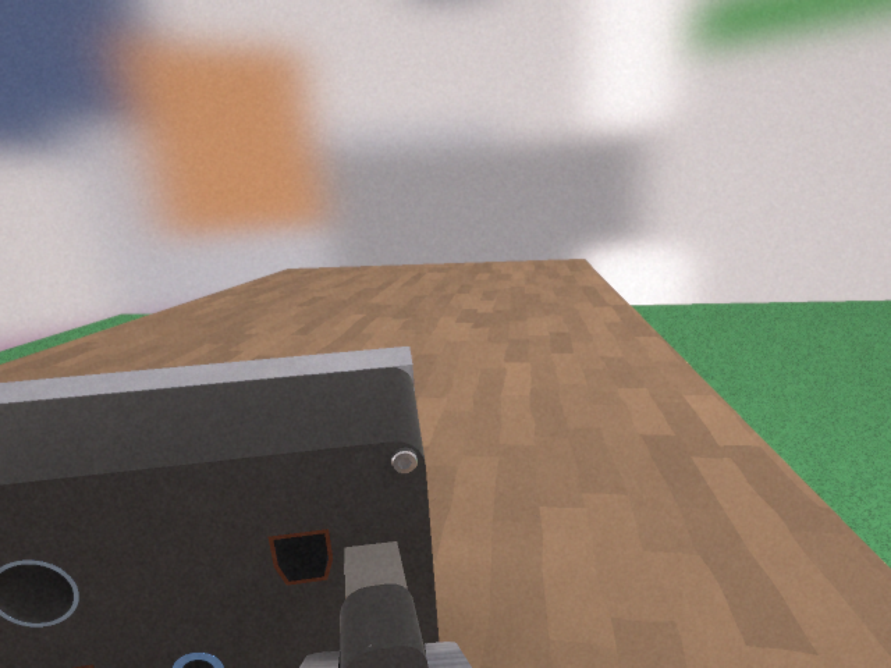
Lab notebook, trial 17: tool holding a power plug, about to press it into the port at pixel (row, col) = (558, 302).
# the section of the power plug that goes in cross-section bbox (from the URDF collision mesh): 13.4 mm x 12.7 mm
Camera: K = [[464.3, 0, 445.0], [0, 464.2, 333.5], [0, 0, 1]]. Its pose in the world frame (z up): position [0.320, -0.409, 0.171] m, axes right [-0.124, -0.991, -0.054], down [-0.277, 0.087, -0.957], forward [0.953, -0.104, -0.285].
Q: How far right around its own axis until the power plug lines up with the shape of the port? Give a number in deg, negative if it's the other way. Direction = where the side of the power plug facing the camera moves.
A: -5
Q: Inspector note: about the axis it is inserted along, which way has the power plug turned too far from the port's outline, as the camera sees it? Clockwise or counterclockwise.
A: clockwise
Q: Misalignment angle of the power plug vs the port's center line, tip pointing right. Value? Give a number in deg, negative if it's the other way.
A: -4
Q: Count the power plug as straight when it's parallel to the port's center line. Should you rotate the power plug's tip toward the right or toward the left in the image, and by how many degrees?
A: Toward the right, 4°
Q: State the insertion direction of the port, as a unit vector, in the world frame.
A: [1.00, 0.00, 0.00]
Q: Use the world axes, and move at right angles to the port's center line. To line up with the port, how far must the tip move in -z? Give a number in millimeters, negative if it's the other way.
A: 5.2
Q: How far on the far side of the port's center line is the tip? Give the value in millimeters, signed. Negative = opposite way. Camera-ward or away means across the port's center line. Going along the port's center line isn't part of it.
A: -9.4
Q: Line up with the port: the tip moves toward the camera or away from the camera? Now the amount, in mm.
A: 9.4 mm away
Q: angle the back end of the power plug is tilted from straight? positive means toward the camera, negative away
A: +9°
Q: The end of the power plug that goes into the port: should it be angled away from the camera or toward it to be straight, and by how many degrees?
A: Toward the camera, 9°
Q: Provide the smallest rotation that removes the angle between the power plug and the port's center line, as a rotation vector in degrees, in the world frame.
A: [0, -8, -7]
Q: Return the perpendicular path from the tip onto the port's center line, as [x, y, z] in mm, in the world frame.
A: [0.0, 19.3, -5.2]
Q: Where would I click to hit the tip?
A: [371, 569]
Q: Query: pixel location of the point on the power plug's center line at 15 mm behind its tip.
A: [376, 612]
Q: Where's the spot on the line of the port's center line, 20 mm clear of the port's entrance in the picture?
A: [288, 621]
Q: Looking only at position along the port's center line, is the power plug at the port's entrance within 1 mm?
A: no
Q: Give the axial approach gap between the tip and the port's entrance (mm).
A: 13.0
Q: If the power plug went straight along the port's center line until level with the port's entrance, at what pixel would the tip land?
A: [372, 532]
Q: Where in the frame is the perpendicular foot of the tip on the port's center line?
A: [293, 597]
